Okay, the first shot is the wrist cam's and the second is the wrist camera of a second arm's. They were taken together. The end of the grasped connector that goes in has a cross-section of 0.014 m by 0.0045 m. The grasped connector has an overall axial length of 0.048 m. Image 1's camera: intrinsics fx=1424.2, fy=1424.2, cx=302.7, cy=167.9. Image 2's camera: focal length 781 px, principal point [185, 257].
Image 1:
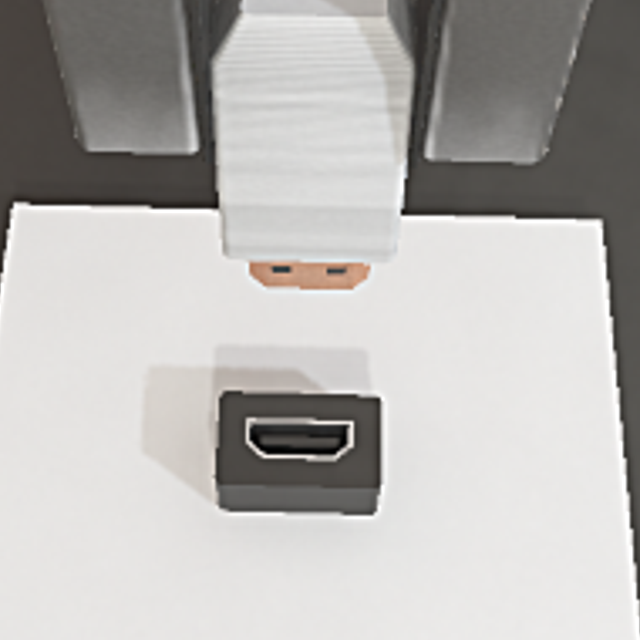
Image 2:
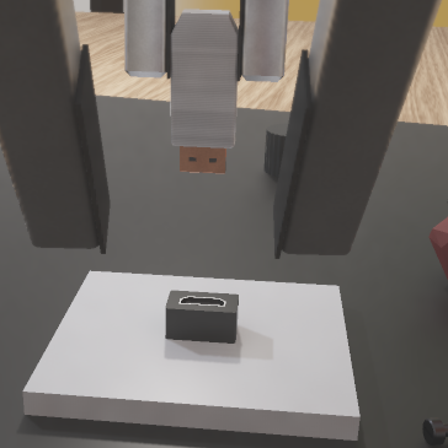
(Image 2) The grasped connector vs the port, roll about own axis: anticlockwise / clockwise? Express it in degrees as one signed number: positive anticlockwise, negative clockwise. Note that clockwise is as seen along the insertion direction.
0

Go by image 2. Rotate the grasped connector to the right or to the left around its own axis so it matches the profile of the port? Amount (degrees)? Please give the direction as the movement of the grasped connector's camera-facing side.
0 degrees

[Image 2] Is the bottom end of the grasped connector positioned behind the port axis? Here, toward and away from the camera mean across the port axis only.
No

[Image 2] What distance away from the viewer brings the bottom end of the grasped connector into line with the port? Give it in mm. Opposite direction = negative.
2.5

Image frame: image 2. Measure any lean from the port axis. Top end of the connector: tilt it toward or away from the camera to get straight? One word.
away

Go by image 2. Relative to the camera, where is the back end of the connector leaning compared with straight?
Toward the camera
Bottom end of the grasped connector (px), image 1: [309, 273]
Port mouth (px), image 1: [299, 439]
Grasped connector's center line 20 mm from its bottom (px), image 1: [311, 172]
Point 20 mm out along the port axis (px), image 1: [300, 383]
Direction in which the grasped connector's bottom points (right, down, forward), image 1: [-0.01, 0.59, 0.81]
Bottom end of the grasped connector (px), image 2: [202, 170]
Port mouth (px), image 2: [202, 301]
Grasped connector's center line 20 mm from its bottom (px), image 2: [204, 107]
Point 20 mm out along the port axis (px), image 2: [204, 246]
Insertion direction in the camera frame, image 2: [-0.02, 0.92, 0.39]
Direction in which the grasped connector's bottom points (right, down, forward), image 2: [-0.01, 0.89, 0.46]
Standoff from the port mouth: 46.3 mm
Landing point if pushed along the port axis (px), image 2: [199, 304]
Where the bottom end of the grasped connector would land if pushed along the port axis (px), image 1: [305, 422]
